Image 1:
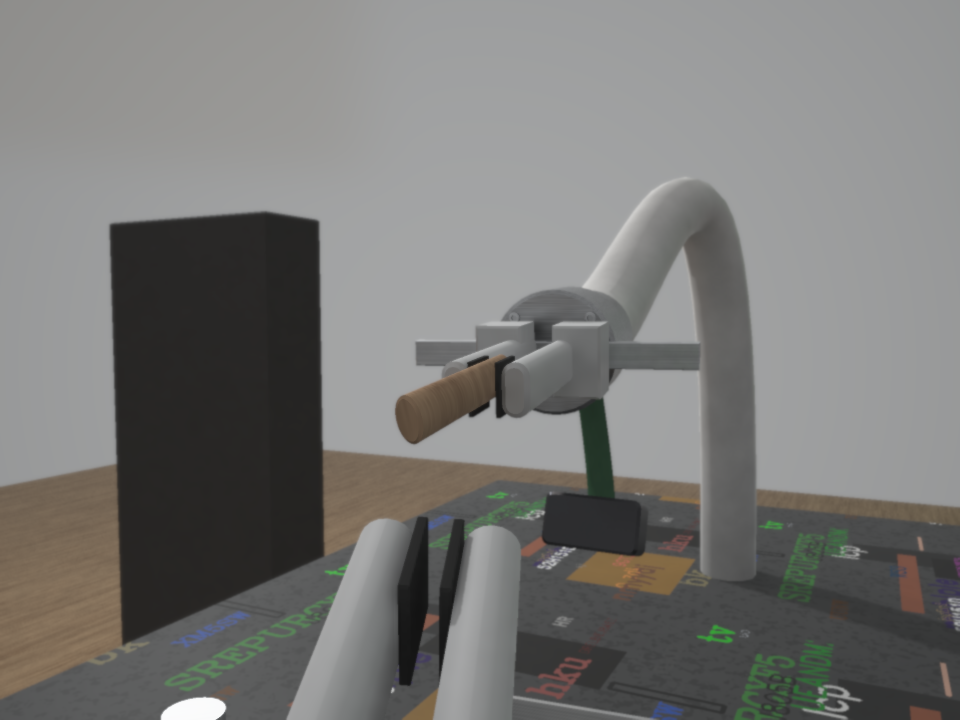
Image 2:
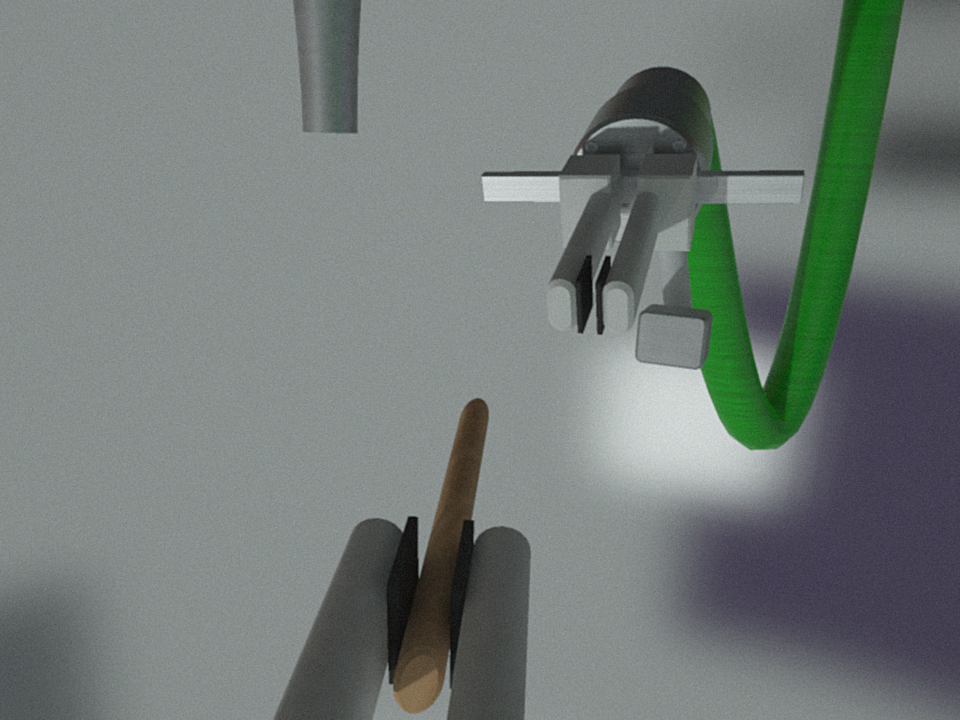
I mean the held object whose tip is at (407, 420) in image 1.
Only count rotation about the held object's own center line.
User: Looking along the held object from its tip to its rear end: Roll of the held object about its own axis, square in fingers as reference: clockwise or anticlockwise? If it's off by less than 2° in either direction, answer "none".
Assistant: anticlockwise
